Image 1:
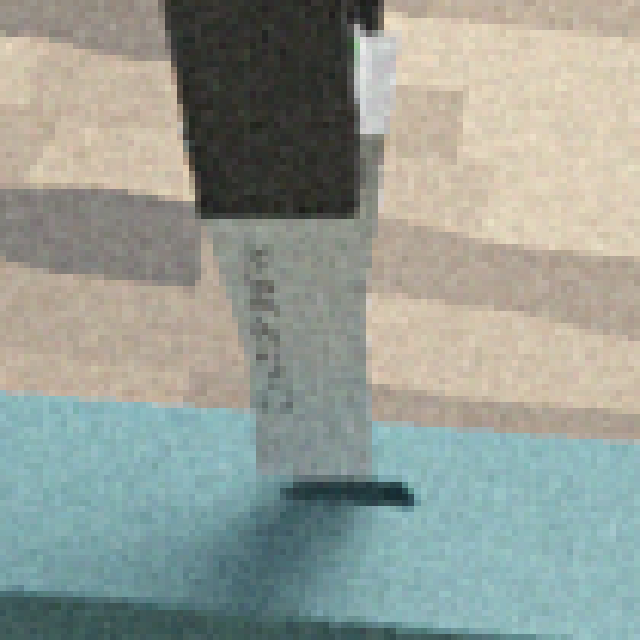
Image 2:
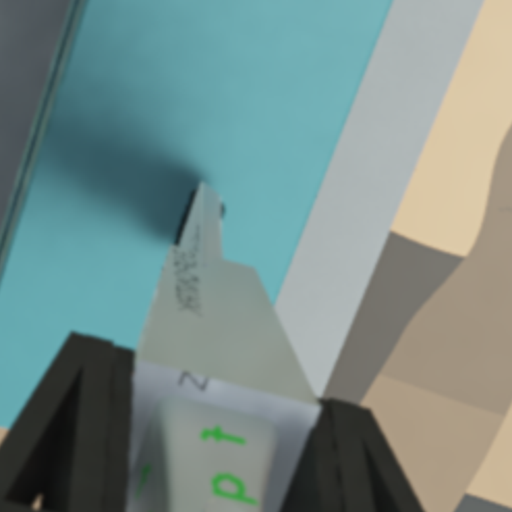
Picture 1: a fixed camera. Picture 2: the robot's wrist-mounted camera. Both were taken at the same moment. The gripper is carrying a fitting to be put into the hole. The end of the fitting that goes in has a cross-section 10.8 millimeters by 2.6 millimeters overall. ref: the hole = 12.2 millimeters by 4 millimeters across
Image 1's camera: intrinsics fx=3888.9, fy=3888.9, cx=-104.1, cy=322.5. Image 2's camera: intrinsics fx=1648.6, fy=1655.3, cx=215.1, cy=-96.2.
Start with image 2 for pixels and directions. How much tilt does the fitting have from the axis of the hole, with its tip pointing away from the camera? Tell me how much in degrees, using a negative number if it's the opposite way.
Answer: 5

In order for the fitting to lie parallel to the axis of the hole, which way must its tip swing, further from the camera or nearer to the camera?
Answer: Nearer

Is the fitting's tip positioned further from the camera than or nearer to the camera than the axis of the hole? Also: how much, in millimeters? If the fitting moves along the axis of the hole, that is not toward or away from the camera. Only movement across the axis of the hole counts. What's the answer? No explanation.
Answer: Nearer, 3.2 mm

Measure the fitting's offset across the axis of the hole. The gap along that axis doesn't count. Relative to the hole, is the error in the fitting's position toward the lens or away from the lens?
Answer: Toward the lens

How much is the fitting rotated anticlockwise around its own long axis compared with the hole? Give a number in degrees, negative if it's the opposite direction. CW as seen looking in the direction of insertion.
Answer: 0
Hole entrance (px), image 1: (351, 489)
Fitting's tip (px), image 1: (316, 469)
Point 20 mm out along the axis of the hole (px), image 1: (359, 307)
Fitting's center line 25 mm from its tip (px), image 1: (301, 242)
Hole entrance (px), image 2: (195, 237)
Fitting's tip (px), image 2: (197, 225)
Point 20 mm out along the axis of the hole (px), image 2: (195, 354)
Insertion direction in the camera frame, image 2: [-0.01, -0.39, 0.92]
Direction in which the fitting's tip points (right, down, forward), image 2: [-0.01, -0.31, 0.95]
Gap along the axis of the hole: 2.4 mm
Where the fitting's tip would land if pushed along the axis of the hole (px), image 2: (197, 212)
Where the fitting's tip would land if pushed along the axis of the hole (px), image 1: (316, 490)
